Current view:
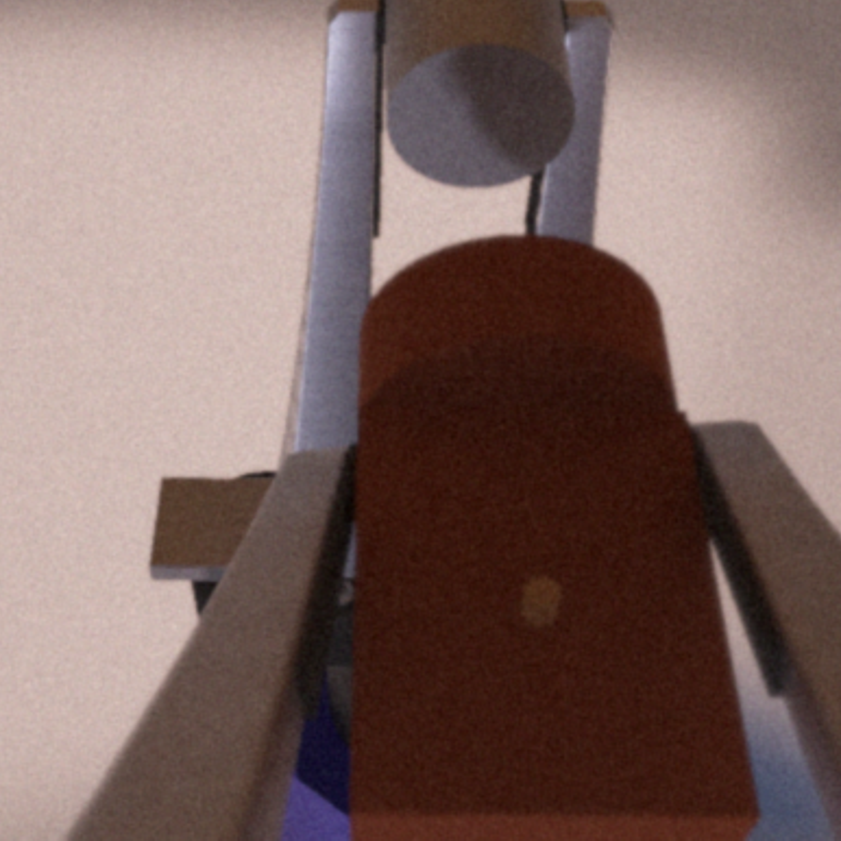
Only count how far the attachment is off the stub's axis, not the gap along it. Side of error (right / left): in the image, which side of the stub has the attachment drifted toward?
Right
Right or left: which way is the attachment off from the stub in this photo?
It's off to the right.
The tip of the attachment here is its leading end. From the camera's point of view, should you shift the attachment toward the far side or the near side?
The near side
